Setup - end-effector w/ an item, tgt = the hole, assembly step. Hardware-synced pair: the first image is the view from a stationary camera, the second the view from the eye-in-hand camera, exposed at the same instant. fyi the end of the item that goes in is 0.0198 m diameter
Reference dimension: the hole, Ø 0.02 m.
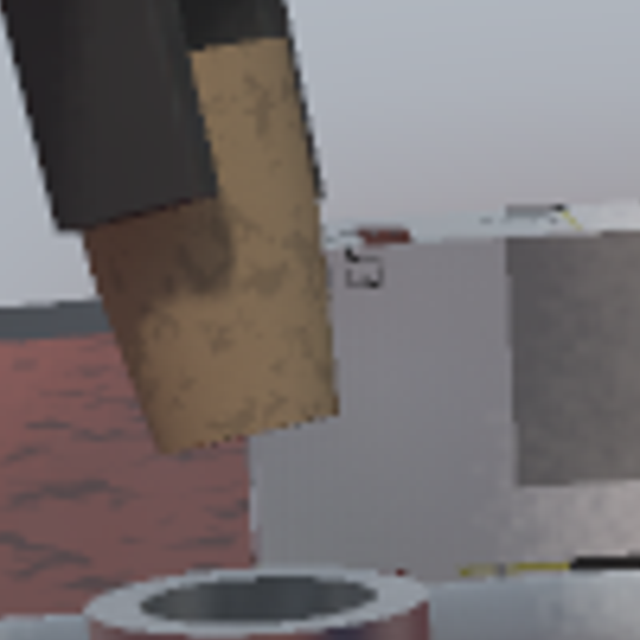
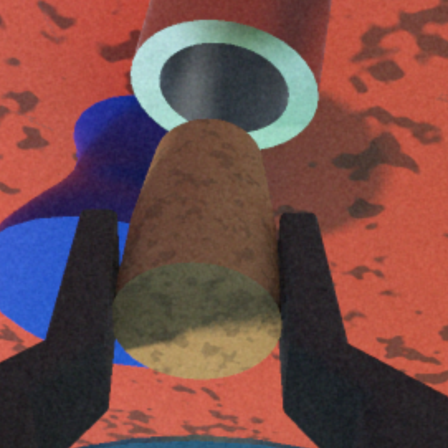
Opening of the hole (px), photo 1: [257, 600]
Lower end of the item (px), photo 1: [249, 434]
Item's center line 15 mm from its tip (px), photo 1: [209, 260]
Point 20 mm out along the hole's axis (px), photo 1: [245, 365]
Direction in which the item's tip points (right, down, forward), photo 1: [0.22, 0.97, 0.01]
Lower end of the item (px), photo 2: [208, 162]
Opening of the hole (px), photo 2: [223, 90]
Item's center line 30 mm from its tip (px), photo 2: [196, 314]
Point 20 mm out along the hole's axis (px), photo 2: [201, 194]
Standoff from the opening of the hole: 14.1 mm
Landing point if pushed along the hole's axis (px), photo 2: [223, 90]
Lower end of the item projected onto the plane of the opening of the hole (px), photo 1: [257, 600]

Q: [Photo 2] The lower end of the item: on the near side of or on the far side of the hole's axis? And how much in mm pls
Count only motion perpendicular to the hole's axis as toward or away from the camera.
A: 0.0 mm

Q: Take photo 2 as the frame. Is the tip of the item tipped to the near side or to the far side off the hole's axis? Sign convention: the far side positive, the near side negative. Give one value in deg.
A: 13.7

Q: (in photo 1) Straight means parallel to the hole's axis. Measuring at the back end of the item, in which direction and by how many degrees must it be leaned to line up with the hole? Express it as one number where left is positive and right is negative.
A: -10.0°

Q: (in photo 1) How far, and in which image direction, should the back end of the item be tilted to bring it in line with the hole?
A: 10.0° to the right

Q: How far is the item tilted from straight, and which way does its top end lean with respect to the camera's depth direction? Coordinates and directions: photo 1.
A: 10.4 degrees, top end away from the camera
